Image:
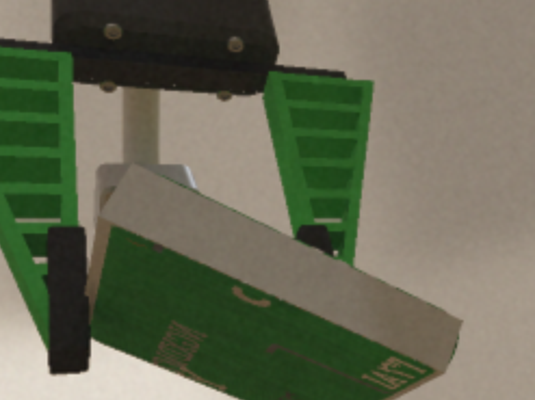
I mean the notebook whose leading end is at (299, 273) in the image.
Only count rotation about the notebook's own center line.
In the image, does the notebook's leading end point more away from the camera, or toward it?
toward

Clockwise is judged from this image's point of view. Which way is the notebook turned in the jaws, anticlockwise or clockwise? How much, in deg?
clockwise, 29 degrees

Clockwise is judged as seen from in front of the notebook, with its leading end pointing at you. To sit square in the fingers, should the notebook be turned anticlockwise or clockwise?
anticlockwise

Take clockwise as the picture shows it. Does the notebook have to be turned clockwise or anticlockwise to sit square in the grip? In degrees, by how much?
anticlockwise, 29 degrees

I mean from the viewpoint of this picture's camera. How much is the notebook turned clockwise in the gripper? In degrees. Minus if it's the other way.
29
